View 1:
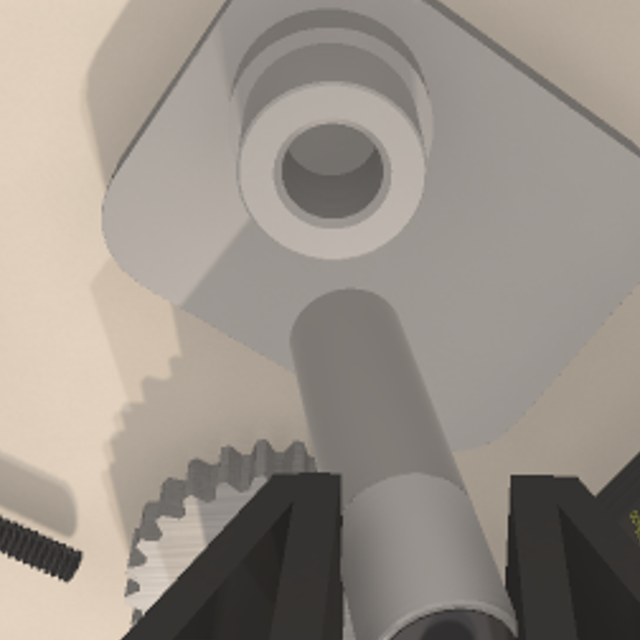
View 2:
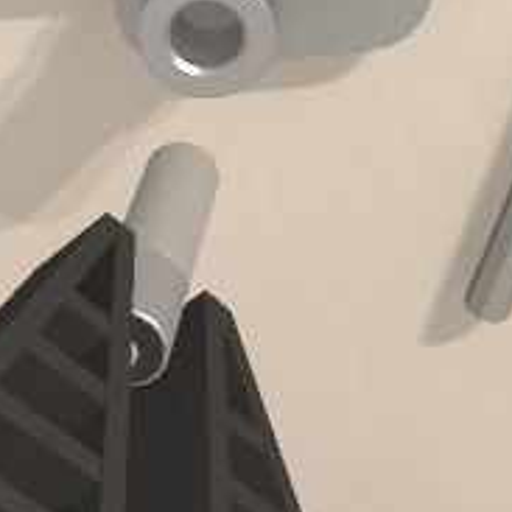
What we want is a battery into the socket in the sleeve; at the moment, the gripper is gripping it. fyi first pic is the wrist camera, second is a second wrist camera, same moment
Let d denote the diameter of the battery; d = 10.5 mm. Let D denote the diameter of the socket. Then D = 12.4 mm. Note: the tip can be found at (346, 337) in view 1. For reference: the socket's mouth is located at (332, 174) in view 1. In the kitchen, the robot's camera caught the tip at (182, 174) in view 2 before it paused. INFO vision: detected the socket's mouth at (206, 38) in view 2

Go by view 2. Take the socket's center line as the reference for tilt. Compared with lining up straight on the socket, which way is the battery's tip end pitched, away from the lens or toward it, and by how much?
Away from the lens, 5°

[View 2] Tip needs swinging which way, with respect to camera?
Toward the camera.

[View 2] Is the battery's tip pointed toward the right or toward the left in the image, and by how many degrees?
Toward the right, 5°

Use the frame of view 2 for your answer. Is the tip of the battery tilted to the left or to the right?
The tip is tilted to the right.

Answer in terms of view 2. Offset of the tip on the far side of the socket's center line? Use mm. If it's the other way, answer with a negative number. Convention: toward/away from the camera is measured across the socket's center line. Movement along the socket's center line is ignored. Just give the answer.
+0.1

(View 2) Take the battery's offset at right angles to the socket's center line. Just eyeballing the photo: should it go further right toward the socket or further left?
It should go further right.

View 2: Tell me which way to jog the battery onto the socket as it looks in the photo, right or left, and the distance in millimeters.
Right, 0.9 millimeters

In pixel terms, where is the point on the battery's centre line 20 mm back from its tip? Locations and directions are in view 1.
(382, 458)

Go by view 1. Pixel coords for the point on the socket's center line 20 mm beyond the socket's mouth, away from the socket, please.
(335, 243)

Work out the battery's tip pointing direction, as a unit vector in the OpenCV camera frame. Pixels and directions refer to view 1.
[-0.21, -0.46, 0.86]

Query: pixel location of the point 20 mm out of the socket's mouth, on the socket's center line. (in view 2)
(198, 96)

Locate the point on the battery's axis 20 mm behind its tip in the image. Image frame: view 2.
(158, 244)

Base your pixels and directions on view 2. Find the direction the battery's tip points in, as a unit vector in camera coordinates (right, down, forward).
[0.19, -0.42, 0.89]

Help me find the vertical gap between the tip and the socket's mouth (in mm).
42.4 mm

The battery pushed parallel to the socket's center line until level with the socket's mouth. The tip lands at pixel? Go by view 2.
(200, 38)

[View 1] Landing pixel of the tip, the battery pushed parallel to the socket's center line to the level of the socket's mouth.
(337, 169)

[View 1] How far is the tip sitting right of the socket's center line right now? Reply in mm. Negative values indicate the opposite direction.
+0.6
